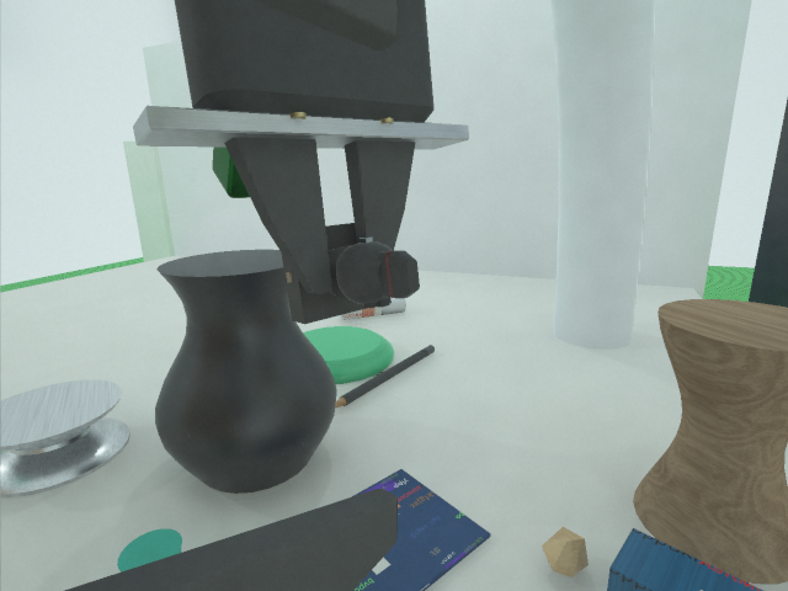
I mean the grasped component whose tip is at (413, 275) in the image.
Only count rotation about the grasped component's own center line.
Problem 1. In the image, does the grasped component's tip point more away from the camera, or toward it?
Toward
